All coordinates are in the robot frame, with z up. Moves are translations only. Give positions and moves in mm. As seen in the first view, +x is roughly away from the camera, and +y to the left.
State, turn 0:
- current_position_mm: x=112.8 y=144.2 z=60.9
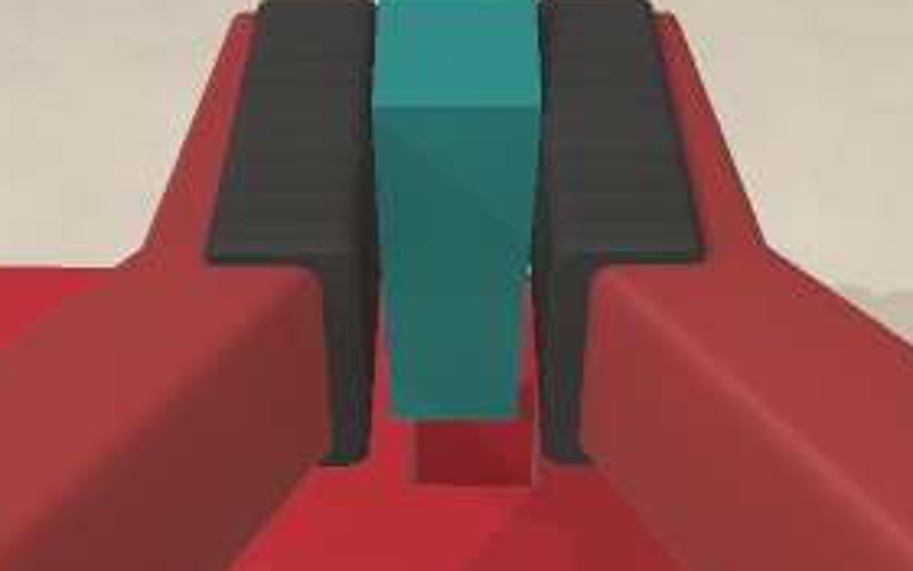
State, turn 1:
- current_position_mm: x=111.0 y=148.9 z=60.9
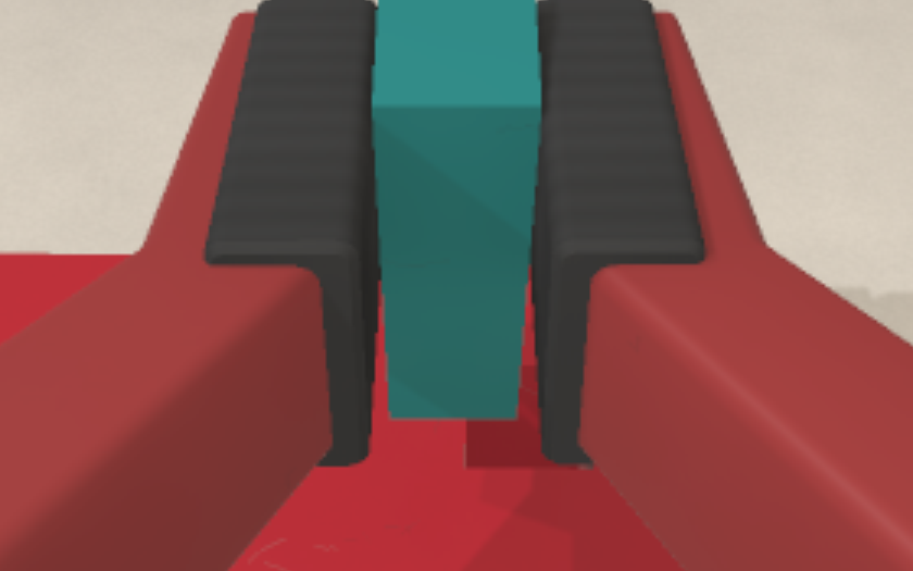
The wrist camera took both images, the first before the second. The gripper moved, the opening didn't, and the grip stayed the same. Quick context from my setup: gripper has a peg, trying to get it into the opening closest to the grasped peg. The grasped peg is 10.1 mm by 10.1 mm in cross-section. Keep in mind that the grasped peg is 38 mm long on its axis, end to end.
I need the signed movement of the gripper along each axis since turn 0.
x=-1.8 y=4.7 z=0.0
